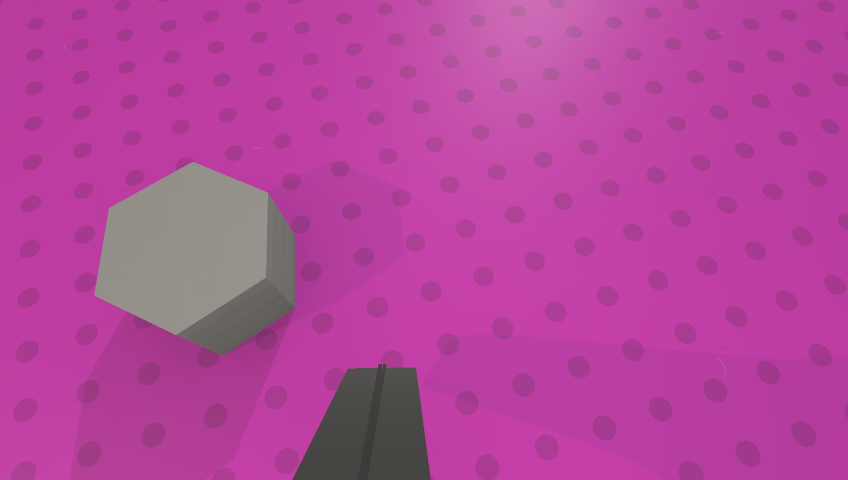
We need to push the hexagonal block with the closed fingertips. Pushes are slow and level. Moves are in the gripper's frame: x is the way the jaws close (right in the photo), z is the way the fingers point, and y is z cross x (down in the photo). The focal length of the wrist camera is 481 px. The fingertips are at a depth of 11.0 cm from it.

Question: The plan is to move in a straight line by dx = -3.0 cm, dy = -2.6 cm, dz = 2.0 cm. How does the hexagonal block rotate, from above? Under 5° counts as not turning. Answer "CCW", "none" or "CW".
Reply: CCW
